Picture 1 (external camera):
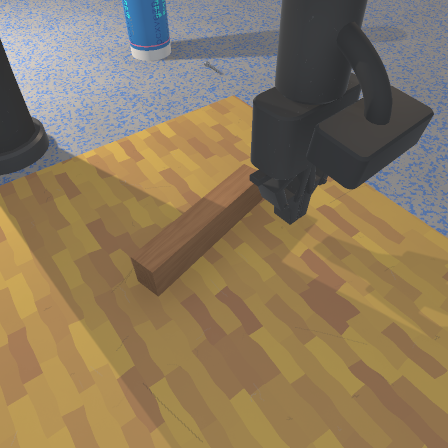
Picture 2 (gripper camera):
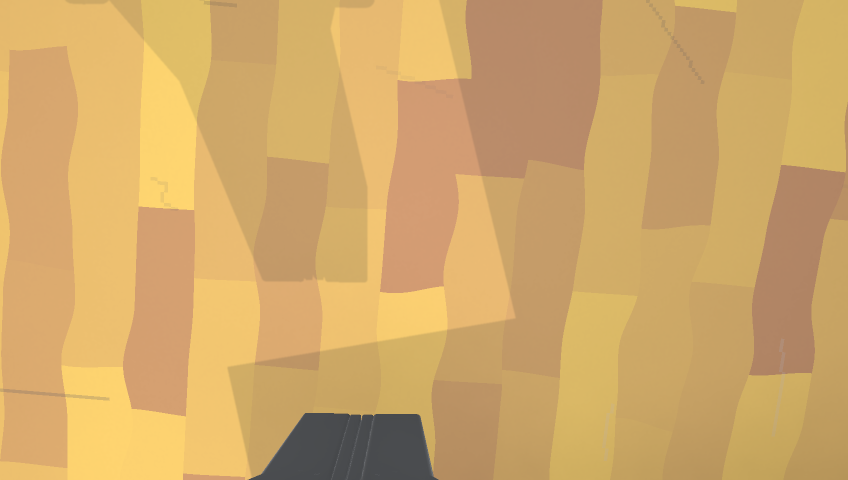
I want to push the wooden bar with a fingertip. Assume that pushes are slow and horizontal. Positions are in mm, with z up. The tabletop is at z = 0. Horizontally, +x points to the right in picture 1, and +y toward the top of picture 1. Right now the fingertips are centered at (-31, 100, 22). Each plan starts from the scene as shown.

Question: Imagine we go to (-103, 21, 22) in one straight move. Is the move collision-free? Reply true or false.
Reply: true

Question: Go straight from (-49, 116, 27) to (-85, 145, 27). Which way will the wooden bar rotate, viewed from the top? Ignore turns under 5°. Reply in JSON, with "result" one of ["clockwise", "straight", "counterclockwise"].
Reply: {"result": "counterclockwise"}

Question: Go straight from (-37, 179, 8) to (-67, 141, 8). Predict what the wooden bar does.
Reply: It slides along with almost no turn.

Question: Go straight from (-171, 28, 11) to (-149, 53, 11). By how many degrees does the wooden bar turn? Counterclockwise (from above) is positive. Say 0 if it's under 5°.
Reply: 0

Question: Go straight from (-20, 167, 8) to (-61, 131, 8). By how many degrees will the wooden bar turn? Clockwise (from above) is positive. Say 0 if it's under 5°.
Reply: 0

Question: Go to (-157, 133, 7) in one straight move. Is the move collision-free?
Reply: No.

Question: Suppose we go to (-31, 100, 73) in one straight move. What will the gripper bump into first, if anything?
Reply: Nothing
